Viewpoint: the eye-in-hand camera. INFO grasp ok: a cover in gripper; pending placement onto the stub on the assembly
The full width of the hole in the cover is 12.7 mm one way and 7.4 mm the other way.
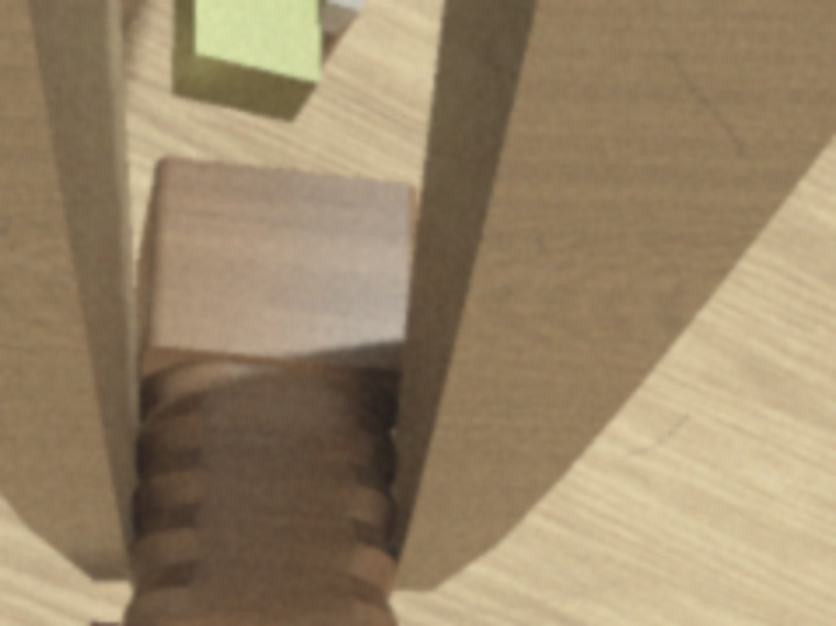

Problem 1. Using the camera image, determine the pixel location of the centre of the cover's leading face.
(273, 224)
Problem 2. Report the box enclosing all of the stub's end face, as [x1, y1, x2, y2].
[170, 52, 319, 123]
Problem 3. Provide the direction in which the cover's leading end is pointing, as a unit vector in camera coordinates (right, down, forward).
[0.03, -0.92, 0.40]
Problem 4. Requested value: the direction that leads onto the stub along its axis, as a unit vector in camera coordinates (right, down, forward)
[0.01, -0.92, 0.39]
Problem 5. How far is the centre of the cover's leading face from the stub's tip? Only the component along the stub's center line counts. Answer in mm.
12.6 mm
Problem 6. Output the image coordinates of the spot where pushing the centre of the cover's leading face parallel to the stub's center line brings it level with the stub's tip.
(273, 111)
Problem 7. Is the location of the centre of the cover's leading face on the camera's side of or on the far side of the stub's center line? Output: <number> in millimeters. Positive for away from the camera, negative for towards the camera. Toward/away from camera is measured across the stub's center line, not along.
3.5
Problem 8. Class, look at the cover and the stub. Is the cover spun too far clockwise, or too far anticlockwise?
anticlockwise
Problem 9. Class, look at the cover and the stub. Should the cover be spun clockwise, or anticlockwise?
clockwise
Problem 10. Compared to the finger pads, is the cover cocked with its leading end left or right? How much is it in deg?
0°
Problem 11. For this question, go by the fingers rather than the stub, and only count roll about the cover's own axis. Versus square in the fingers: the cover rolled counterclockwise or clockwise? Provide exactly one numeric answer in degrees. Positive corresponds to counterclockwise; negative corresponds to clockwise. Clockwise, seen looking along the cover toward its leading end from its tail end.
-8
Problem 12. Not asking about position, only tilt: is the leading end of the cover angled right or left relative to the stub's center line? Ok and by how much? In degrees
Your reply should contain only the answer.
right, 1°
